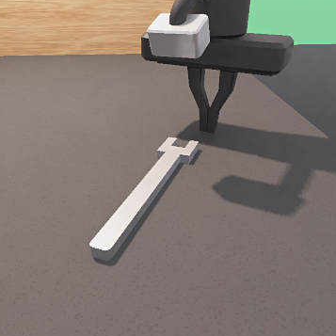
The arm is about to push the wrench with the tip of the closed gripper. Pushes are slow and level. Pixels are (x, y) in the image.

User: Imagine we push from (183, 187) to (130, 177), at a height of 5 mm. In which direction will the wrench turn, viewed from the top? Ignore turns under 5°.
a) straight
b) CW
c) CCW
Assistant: b
